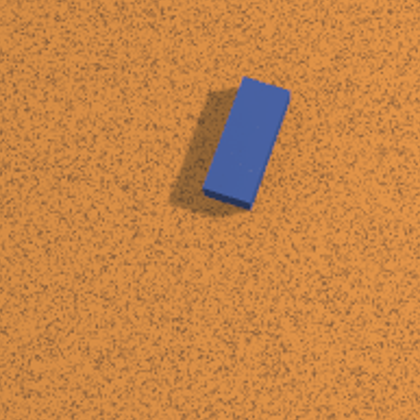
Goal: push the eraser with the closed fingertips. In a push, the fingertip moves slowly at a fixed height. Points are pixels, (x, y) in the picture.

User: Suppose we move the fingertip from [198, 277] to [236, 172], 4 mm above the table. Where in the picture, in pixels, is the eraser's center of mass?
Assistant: [247, 143]

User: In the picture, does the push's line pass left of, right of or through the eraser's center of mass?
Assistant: Through it

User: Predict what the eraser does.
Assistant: It slides along with almost no turn.
